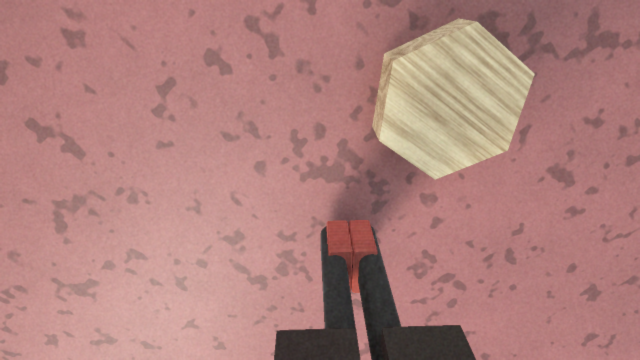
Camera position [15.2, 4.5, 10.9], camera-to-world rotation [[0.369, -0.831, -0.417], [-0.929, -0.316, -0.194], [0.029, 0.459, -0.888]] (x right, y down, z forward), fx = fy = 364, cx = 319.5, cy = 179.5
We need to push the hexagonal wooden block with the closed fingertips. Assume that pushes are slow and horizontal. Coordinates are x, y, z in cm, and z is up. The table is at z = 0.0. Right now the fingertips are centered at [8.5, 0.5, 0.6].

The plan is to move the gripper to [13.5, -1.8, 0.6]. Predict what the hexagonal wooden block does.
It slides, and turns counterclockwise by about 45° (seen from above).
